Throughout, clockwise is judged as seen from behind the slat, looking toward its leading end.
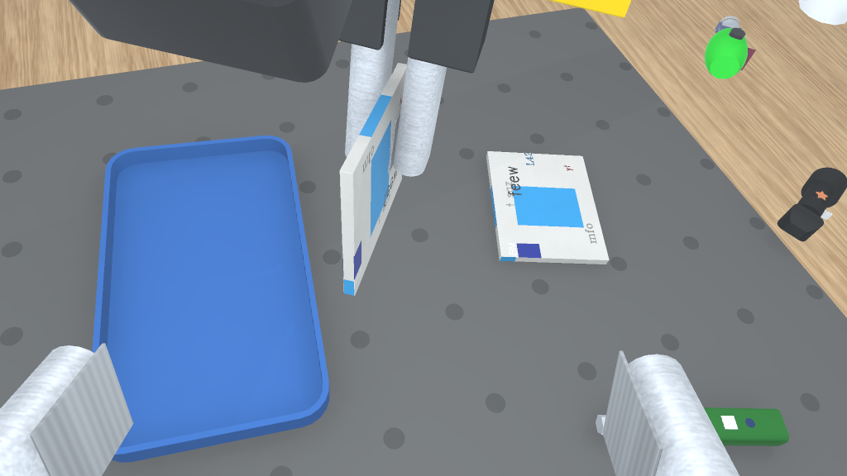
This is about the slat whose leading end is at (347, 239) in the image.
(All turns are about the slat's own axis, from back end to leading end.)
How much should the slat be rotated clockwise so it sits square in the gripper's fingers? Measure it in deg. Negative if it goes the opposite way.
-4

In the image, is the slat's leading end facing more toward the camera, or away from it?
Toward

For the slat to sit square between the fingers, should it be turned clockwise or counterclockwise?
Counterclockwise
